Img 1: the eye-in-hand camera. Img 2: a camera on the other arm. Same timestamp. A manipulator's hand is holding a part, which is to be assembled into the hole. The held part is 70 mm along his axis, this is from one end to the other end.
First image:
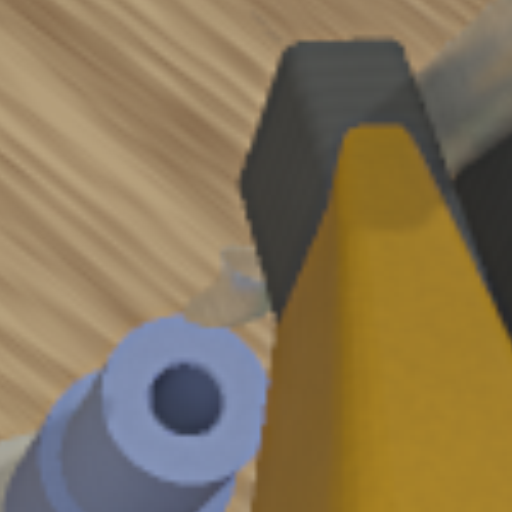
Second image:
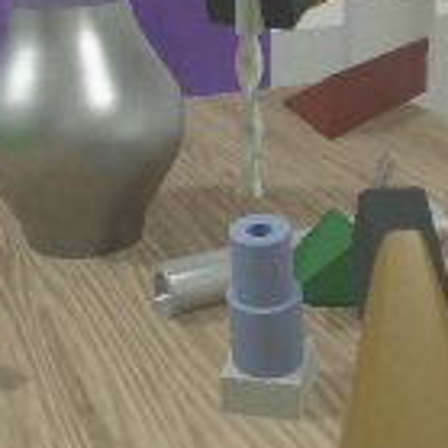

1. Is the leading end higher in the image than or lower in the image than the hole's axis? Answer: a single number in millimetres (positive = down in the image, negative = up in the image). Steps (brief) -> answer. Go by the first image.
Leading end at [216, 302], hole at [187, 398]
Gap along the axis ≈ 11.8 mm
Pushed straight in, it lands at [181, 351]
Its miss has a component of 47.4 px up in the image
Scale that way ≈ 10.98 px/mm
Offset = 47.4 / 10.98 = 4.3 mm
Final answer: -4.3
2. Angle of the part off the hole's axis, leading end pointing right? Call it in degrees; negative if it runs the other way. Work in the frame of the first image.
0
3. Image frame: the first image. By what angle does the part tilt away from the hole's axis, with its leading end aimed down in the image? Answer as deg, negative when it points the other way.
-8
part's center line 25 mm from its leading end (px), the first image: [315, 224]
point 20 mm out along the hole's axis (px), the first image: [251, 316]
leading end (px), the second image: [248, 194]
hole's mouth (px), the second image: [259, 229]
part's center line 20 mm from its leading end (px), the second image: [248, 113]
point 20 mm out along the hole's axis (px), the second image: [254, 156]
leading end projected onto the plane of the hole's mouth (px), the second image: [251, 237]
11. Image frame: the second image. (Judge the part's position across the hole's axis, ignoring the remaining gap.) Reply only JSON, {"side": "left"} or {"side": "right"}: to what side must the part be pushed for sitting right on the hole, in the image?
{"side": "right"}
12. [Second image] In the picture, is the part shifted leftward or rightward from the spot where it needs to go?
It's shifted leftward.
